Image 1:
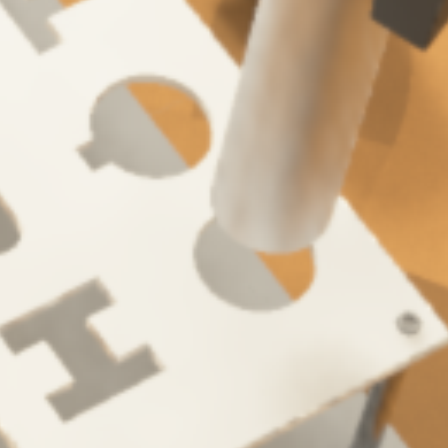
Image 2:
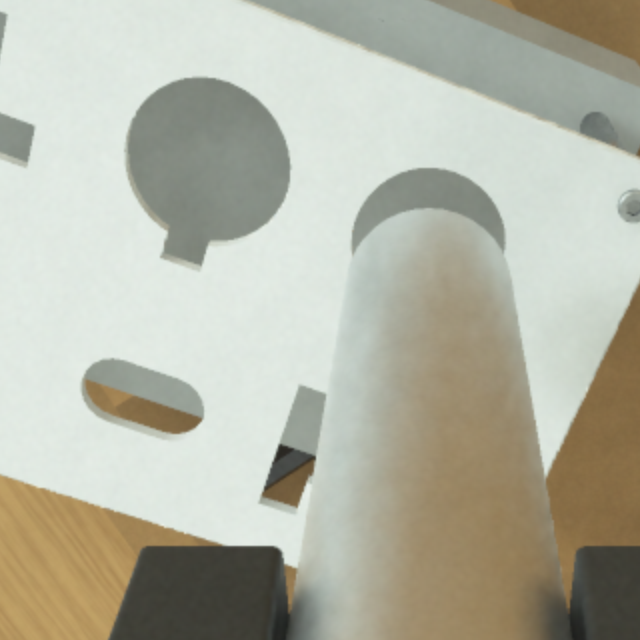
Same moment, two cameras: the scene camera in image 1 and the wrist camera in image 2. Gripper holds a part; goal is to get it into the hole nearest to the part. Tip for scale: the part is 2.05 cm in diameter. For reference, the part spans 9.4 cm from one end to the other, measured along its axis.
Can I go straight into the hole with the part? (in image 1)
Yes. It's lined up and straight, so guide it straight in.
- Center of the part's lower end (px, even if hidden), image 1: (269, 207)
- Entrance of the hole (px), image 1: (255, 258)
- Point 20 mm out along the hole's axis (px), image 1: (273, 194)
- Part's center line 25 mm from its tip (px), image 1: (293, 123)
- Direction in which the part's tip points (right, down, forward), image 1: [-0.05, 0.56, 0.82]
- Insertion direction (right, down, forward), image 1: [-0.05, 0.56, 0.82]
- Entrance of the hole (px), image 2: (428, 247)
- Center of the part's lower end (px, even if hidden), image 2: (428, 286)
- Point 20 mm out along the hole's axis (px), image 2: (428, 297)
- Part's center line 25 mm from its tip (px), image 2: (428, 363)
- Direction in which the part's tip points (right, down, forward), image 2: [0.00, -0.54, 0.84]
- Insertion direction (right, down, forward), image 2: [0.00, -0.54, 0.84]
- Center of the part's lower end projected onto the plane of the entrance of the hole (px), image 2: (428, 246)
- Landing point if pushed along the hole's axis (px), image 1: (255, 258)
